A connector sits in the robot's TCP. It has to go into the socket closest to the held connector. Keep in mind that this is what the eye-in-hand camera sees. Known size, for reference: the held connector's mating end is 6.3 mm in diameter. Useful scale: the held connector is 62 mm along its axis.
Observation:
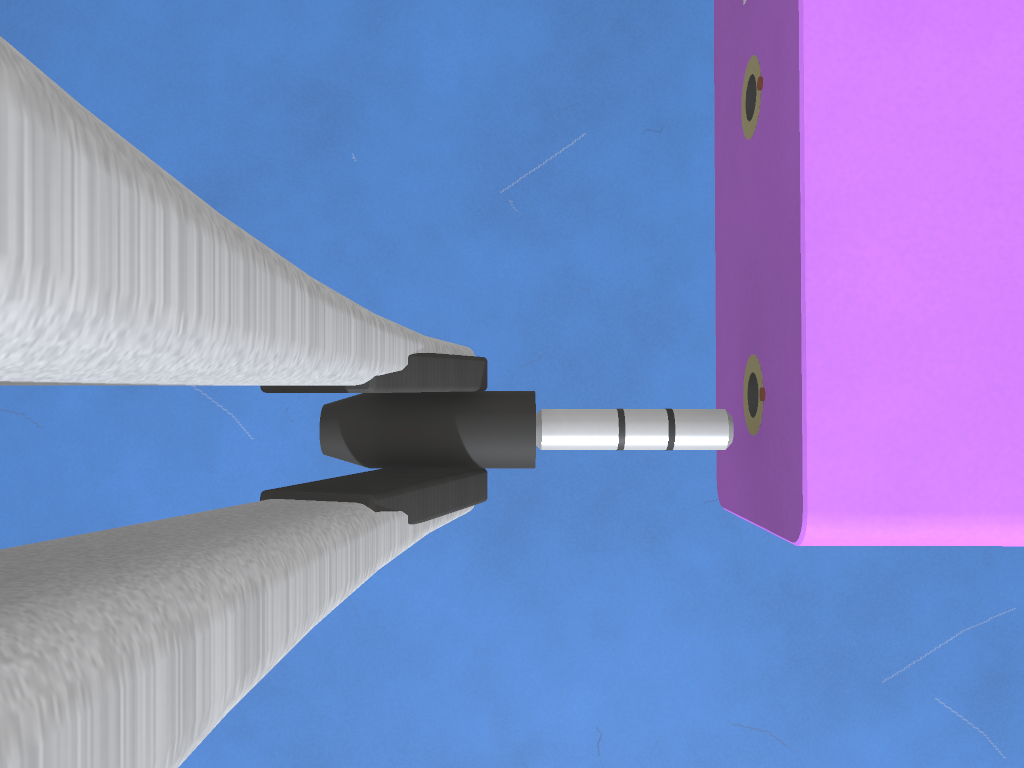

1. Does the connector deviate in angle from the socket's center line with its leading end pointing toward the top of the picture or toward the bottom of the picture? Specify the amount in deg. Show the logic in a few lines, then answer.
Leading end at (730,429)
50 mm back along its center line: (404,429)
If it were straight, that would be at (405,429)
The difference has a component of 0.1 px toward the top of the picture
At about 6.5 px/mm, that's 0.1 / 6.5 = 0.0 mm
Its rear end leans asin(0.0 / 50) = 0° that way
Answer: 0 degrees

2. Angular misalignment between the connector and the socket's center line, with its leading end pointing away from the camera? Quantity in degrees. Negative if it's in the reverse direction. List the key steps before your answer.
If it were straight, the connector would be seen about 78° from end-on
It's seen about 77° from end-on
Its rear end leans 78 - 77 = 1° nearer to the camera, so its leading end points further from the camera
Answer: 1

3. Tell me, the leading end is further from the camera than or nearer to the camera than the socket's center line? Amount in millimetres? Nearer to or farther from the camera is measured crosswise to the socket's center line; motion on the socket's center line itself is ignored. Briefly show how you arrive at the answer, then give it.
Leading end at (730,429), socket at (753,395)
Gap along the axis ≈ 3.7 mm
Pushed straight in, it lands at (754,429)
Its miss has a component of 0.8 px nearer to the camera
Scale that way ≈ 1.6 px/mm
Offset = 0.8 / 1.6 = 0.5 mm
Answer: Nearer, 0.5 mm
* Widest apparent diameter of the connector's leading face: 29 px
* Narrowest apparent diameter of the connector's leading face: 7 px
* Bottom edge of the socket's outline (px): (753,417)
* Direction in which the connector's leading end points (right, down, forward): [1.00, 0.00, 0.00]
